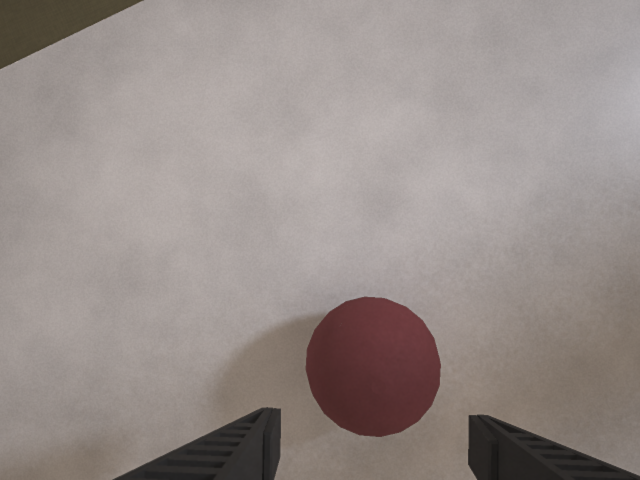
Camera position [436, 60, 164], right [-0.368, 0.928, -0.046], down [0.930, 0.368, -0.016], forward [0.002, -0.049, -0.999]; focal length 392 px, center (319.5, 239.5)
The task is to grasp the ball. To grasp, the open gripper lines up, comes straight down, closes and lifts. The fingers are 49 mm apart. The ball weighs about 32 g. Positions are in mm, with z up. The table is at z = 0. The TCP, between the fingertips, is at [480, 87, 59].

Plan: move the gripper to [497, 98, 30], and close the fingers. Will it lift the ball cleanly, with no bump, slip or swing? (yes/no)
no

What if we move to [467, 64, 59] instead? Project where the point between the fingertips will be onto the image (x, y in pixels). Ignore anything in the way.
[311, 357]

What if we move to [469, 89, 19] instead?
[377, 358]

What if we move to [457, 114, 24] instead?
[460, 357]

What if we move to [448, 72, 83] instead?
[372, 318]

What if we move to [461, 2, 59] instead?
[107, 251]

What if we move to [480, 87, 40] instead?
[367, 406]
